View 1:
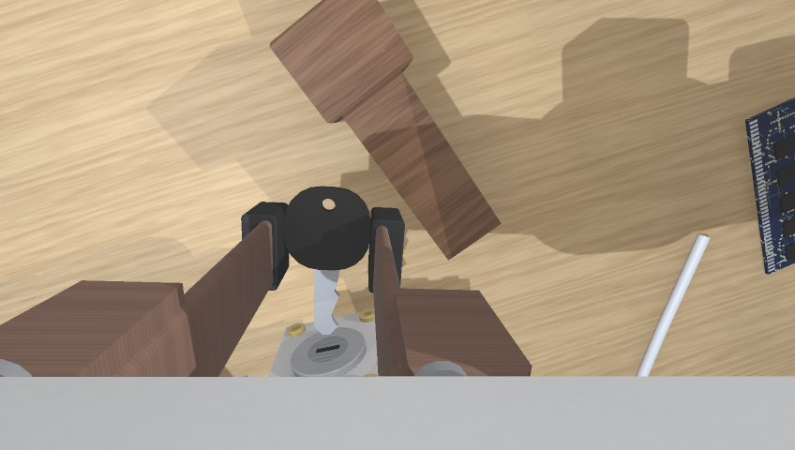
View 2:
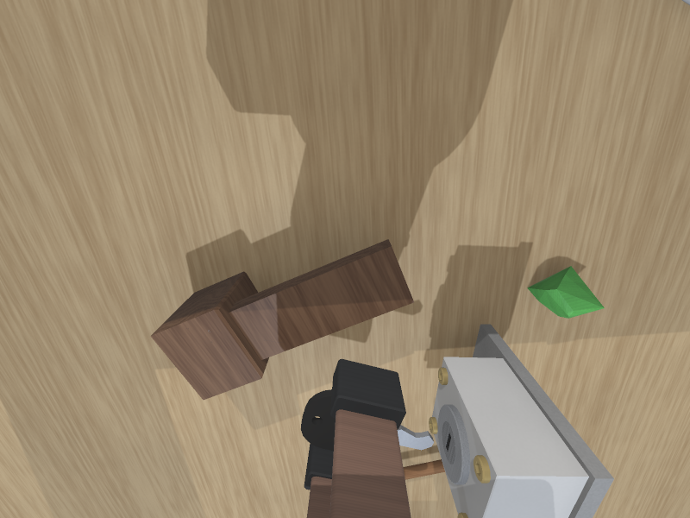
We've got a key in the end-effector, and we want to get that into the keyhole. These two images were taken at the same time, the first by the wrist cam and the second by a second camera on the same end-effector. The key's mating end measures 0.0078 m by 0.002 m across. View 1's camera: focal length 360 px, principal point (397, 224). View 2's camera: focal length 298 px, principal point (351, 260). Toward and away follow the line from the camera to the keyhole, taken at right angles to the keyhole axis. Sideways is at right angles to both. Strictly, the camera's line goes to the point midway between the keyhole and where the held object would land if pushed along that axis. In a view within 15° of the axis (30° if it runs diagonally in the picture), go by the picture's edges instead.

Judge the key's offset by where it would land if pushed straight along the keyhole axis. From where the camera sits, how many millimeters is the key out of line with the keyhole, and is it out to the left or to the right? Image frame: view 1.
0.8 mm, to the right
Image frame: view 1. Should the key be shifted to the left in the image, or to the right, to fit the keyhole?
It should be shifted to the left.
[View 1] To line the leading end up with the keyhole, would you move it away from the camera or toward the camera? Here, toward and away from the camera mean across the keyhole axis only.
Away
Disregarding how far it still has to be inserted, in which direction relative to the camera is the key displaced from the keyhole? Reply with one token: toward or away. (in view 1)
toward
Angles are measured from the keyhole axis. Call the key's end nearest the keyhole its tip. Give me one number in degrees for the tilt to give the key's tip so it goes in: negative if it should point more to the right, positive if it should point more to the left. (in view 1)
-14°
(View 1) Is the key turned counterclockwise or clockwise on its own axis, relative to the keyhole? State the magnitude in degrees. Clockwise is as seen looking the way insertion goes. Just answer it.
0°
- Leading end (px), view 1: (326, 333)
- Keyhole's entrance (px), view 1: (327, 348)
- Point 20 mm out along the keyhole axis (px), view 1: (313, 297)
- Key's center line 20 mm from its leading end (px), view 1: (327, 277)
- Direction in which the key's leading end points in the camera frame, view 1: [-0.07, 0.96, 0.26]
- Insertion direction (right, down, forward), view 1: [0.17, 0.94, 0.30]
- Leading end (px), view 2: (432, 442)
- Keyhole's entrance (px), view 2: (448, 442)
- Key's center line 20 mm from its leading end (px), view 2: (381, 430)
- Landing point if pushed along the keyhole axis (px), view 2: (449, 442)
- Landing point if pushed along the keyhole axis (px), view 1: (330, 349)
